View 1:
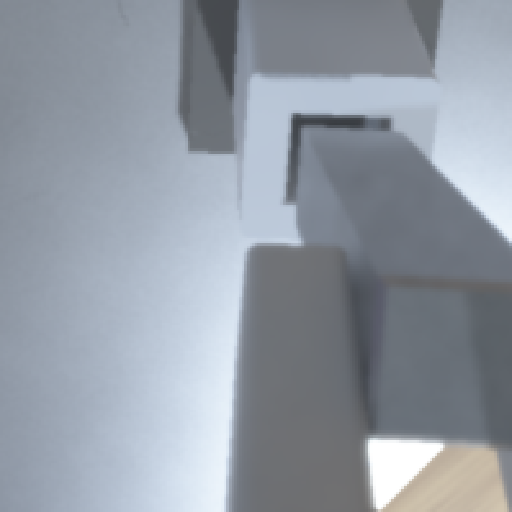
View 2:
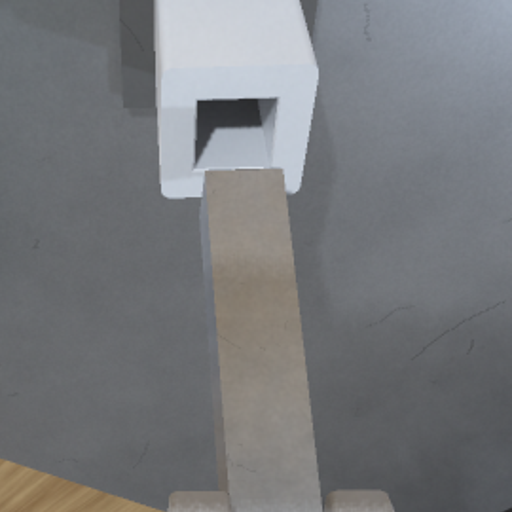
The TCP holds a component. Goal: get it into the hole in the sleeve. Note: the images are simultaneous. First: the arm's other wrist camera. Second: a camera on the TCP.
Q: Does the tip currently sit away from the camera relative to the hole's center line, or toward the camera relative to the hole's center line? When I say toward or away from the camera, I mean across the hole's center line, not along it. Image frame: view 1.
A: toward
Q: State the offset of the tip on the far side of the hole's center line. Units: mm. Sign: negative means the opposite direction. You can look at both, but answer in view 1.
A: -3
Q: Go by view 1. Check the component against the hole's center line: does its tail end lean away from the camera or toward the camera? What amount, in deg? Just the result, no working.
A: toward, 17 degrees
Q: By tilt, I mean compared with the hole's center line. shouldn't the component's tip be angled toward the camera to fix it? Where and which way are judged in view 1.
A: yes
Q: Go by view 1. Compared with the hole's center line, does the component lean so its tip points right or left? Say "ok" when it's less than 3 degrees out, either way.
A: left
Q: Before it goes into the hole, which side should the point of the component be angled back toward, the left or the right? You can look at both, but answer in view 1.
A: It should be angled back toward the right.
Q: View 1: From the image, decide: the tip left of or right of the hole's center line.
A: right
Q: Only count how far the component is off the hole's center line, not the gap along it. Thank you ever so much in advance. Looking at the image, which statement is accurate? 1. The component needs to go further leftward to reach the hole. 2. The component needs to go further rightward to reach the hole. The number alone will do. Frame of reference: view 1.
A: 1
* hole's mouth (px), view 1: [337, 160]
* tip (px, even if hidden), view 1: [347, 176]
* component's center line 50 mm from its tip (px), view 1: [413, 287]
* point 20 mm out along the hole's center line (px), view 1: [354, 241]
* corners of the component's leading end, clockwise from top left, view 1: [306, 130], [395, 135], [388, 221], [300, 217]
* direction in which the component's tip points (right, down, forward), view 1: [0.02, -0.15, 0.99]
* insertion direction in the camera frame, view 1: [0.02, -0.43, 0.90]
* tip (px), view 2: [239, 190]
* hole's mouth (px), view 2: [235, 135]
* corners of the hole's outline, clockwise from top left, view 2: [197, 101], [278, 99], [269, 167], [194, 169]
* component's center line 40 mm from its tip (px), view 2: [261, 437]
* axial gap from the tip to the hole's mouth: 10 mm
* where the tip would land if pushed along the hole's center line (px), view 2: [233, 151]
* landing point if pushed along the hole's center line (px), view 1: [339, 139]
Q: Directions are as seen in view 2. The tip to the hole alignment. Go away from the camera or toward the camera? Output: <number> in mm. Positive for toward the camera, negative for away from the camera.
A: +3
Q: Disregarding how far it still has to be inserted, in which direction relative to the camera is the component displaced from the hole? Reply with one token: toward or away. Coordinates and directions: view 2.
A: away
